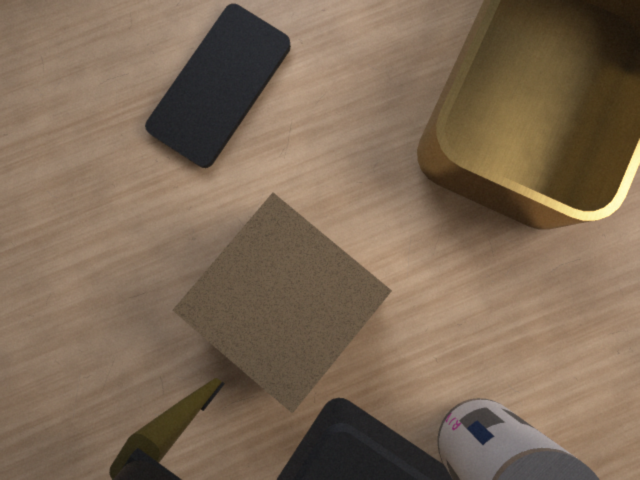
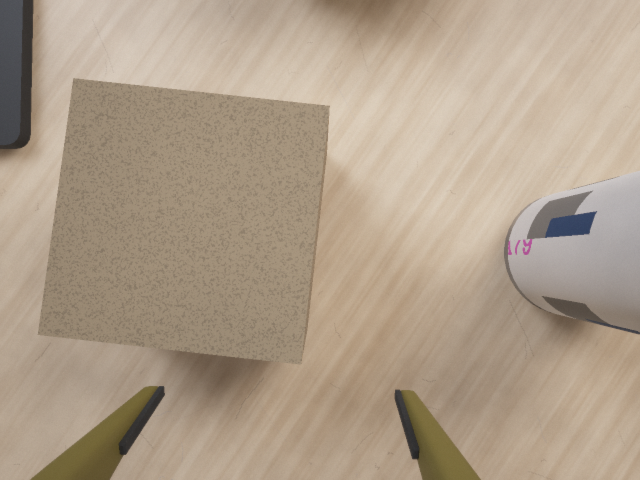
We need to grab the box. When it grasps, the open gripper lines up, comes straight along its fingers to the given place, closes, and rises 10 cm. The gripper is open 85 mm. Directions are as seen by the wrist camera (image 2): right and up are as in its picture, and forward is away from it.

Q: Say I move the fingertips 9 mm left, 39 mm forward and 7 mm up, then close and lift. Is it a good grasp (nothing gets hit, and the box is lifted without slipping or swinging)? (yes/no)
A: no
